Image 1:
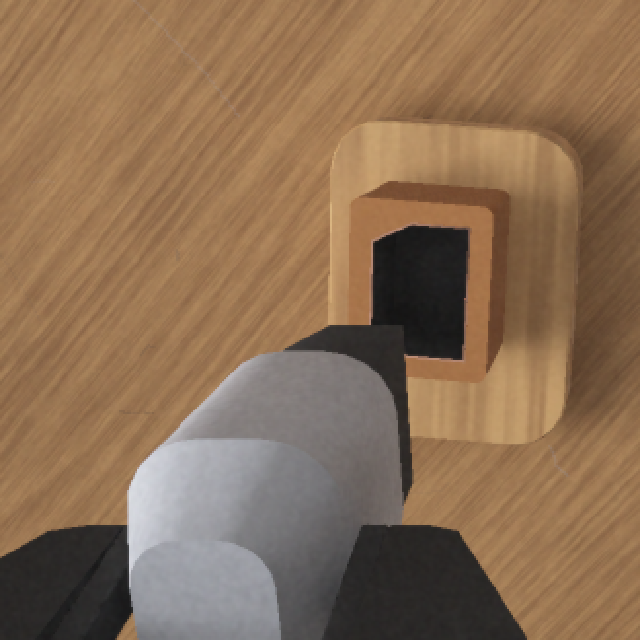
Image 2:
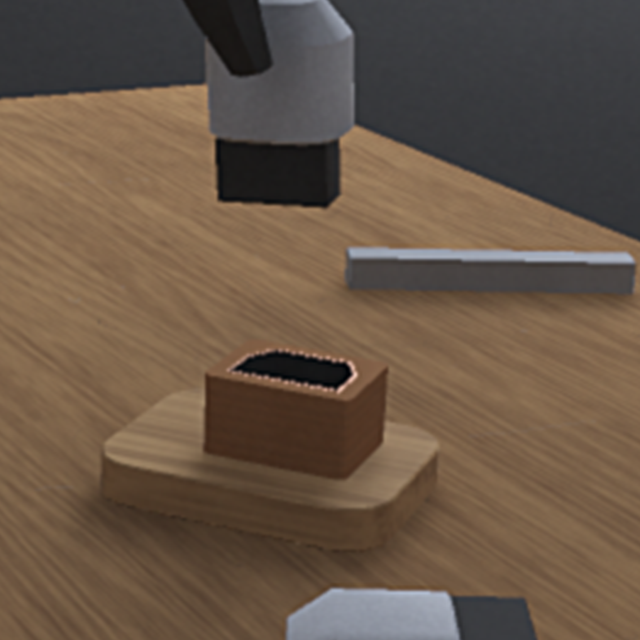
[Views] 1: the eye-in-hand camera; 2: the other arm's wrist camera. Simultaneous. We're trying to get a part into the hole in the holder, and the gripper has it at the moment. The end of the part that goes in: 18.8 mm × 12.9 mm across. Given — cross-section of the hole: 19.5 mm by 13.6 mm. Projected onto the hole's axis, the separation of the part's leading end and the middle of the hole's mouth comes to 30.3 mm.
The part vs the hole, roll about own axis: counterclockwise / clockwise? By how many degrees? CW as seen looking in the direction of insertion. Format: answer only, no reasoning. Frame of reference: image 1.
counterclockwise, 3.9 degrees
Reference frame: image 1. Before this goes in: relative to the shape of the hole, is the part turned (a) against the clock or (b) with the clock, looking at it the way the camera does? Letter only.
a
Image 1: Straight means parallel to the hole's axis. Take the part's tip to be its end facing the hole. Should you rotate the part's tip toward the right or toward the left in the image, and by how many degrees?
Toward the right, 2.5°
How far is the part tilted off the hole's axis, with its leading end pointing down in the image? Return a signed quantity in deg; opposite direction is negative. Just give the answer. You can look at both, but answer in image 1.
-4.0
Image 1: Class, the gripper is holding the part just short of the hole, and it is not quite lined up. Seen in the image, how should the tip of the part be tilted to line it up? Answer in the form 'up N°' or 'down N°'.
down 4.0°
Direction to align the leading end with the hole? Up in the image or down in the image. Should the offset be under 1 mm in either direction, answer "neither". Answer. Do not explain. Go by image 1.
up
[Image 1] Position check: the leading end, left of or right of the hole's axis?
right
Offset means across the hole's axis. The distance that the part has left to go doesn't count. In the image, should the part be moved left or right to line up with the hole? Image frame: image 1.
Left
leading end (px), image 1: (349, 404)
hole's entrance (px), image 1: (418, 291)
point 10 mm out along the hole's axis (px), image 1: (397, 313)
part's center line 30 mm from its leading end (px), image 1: (224, 599)
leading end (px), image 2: (284, 194)
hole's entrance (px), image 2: (298, 368)
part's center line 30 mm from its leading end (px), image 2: (277, 14)
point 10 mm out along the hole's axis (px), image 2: (300, 312)
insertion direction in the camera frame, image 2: [-0.05, 0.95, 0.31]
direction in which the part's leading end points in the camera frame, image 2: [0.03, 0.94, 0.33]
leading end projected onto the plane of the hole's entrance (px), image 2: (276, 366)
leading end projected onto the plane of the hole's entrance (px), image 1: (424, 315)
